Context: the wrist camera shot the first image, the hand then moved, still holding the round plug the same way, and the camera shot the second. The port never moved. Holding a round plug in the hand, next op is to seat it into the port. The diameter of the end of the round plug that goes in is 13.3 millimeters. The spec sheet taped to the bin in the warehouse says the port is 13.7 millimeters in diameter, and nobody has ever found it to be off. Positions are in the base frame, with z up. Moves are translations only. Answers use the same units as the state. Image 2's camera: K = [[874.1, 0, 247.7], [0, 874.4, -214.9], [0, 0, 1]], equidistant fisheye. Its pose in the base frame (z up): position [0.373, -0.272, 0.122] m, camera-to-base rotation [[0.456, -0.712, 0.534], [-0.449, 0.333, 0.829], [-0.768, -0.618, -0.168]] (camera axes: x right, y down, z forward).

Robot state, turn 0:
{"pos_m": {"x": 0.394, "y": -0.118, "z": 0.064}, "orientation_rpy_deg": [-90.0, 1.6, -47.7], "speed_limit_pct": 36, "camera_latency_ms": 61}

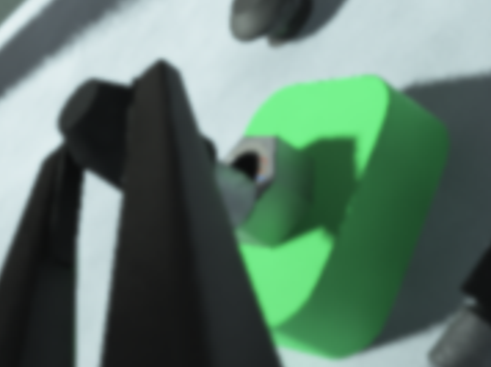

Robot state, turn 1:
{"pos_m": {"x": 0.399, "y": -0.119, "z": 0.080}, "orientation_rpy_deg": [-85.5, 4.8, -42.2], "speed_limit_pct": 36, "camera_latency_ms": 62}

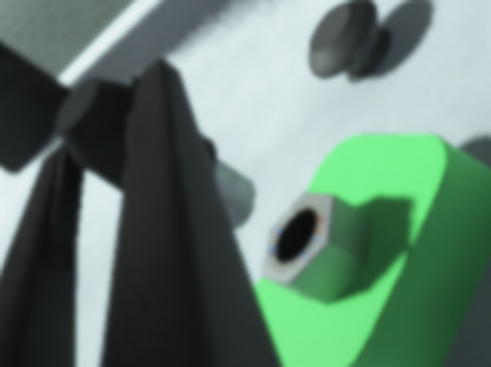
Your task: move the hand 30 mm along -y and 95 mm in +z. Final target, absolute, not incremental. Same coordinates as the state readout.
{"x": 0.399, "y": -0.149, "z": 0.175}
